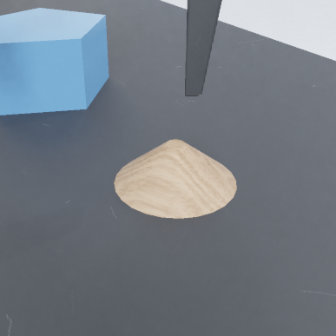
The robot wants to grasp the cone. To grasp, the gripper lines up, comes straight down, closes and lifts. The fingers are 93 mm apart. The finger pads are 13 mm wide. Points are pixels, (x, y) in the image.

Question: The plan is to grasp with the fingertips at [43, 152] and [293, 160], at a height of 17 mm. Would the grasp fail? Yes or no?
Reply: Yes
